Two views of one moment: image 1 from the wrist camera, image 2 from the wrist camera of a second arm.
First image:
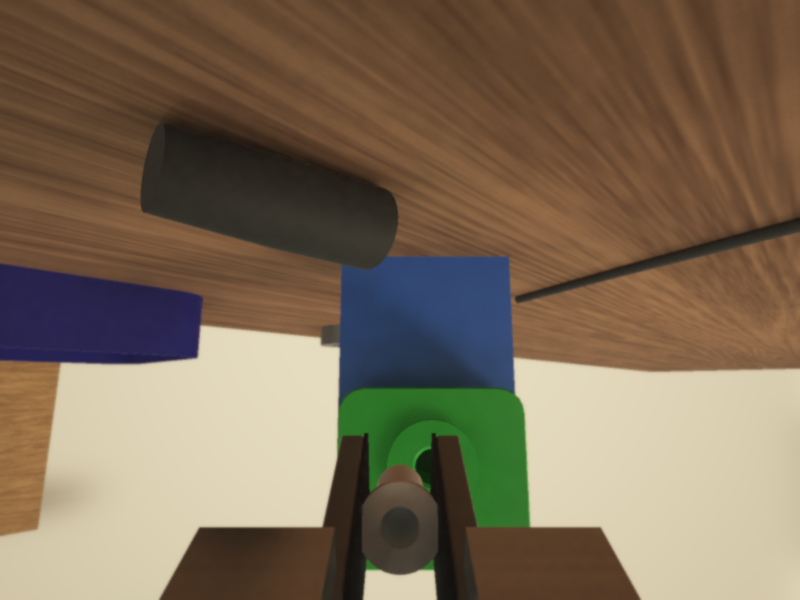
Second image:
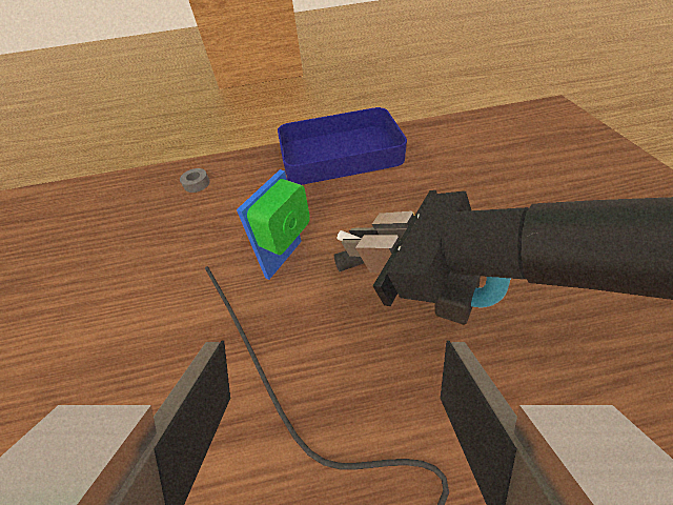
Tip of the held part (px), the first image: (400, 488)
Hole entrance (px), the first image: (432, 467)
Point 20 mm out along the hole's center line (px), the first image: (438, 481)
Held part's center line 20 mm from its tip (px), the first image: (400, 519)
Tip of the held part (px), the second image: (339, 235)
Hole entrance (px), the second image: (293, 223)
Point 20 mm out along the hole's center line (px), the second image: (312, 231)
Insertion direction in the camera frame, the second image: [-0.86, -0.35, 0.37]
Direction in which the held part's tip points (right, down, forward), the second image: [-0.86, -0.35, 0.37]
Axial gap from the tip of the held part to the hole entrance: 41.6 mm
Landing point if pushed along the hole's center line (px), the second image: (299, 219)
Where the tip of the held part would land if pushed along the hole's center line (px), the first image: (400, 455)

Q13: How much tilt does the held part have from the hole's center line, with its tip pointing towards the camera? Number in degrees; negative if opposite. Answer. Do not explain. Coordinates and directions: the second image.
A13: 0

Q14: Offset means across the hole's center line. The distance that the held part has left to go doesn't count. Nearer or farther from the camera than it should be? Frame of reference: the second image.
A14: farther
